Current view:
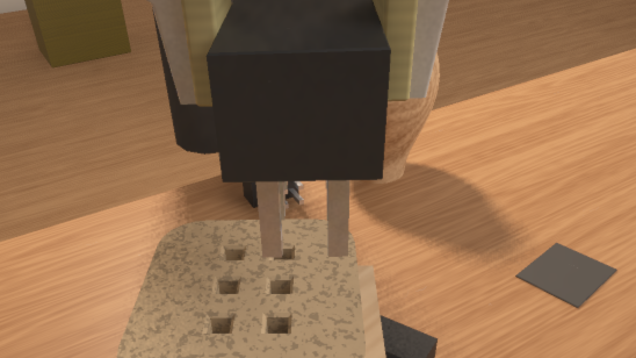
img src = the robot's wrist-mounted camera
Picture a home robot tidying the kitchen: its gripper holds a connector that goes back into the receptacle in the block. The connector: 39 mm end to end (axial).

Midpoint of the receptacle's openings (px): [252, 284]
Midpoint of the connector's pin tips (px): [305, 215]
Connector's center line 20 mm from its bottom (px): [303, 123]
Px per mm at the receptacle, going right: 4.5
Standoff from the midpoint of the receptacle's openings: 18.7 mm
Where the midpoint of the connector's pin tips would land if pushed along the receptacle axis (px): [307, 285]
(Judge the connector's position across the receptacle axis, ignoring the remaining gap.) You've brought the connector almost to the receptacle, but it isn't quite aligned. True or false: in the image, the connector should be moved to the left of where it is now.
True
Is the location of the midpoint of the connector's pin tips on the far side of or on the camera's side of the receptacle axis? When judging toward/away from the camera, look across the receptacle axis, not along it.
Camera's side
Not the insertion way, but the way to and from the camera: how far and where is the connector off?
1.5 mm too close to the camera
